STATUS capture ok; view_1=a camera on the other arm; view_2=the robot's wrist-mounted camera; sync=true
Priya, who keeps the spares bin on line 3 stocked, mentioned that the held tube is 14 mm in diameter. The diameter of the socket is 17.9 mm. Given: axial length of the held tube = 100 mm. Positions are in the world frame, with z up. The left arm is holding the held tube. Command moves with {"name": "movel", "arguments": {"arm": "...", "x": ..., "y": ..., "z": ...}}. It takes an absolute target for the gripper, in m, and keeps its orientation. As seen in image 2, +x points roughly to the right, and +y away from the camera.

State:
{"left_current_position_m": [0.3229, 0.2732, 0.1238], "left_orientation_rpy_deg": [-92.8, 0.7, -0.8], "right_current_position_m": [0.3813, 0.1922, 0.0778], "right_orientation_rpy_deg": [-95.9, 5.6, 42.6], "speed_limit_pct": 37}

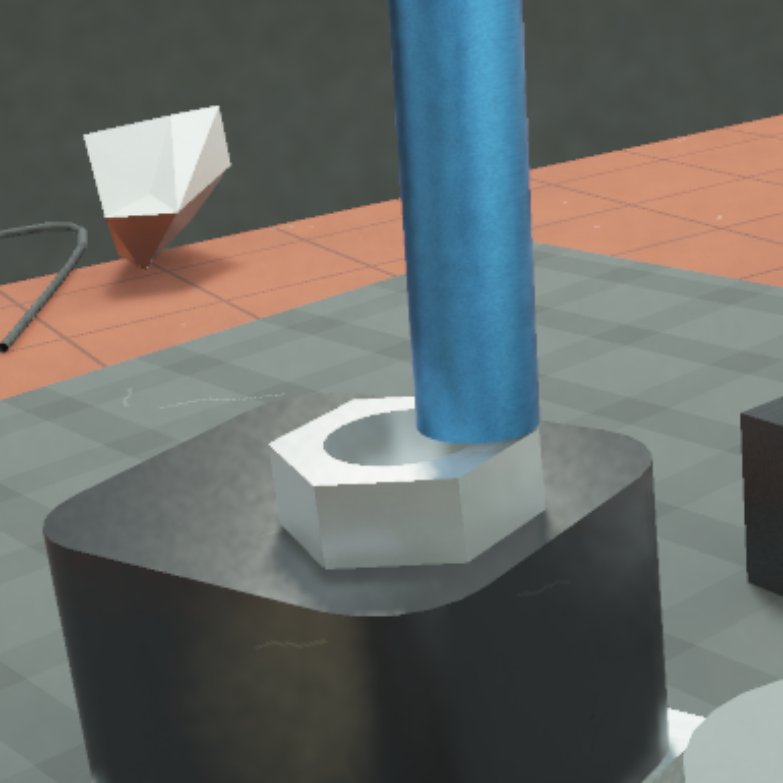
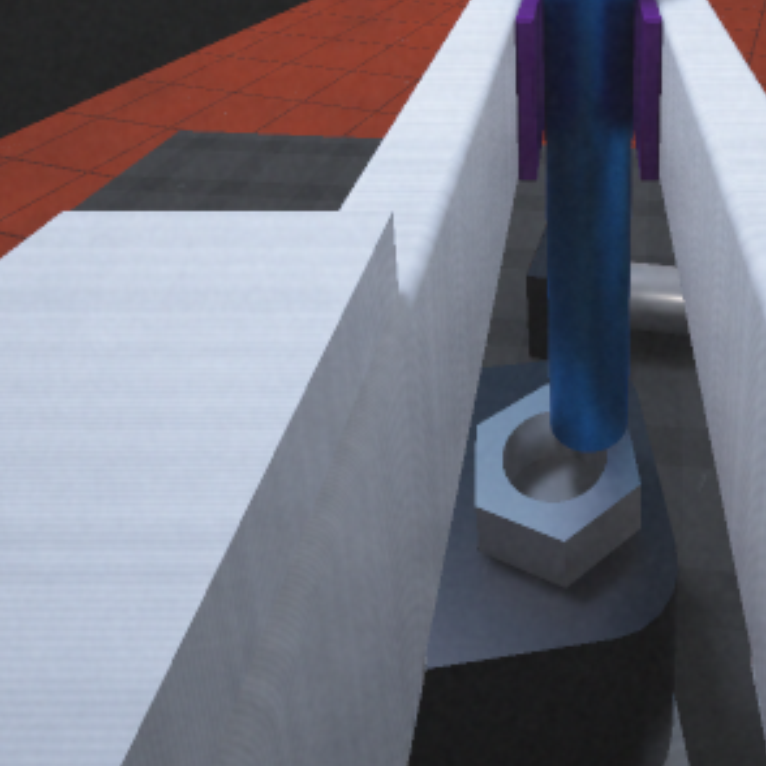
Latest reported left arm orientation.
[-92.8, 0.7, -0.8]

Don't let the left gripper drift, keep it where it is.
{"name": "movel", "arguments": {"arm": "left", "x": 0.3229, "y": 0.2732, "z": 0.1238}}
